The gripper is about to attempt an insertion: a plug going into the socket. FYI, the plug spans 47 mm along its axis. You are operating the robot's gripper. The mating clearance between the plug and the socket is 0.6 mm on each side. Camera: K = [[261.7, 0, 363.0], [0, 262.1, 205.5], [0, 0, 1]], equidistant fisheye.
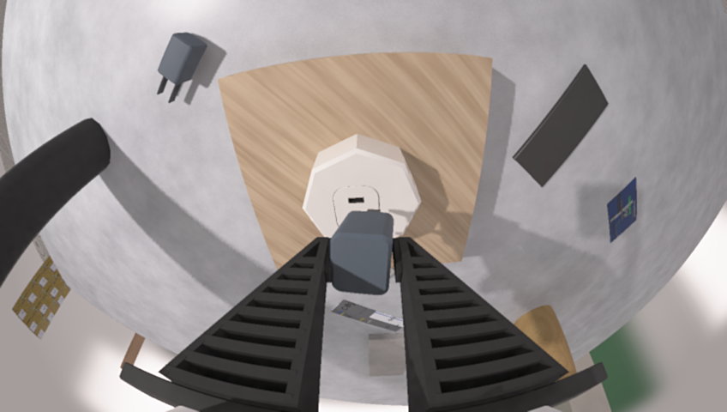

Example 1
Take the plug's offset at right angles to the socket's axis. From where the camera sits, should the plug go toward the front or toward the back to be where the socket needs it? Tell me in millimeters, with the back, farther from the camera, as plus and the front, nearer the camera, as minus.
+1.0 mm

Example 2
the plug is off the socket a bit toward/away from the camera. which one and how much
toward, 1.0 mm

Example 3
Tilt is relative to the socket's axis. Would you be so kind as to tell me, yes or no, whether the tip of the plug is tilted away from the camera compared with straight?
Yes

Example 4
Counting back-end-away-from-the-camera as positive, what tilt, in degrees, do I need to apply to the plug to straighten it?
21 degrees

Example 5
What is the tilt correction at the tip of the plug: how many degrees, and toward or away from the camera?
21° toward the camera

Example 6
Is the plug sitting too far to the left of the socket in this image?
No

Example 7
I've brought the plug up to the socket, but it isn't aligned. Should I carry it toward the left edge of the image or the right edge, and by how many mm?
The left edge, 8.4 mm

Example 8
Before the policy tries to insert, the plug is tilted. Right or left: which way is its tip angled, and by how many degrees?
Right, 7 degrees

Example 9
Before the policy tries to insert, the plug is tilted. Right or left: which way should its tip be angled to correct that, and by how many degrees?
Left, 7 degrees

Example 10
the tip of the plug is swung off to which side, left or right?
right
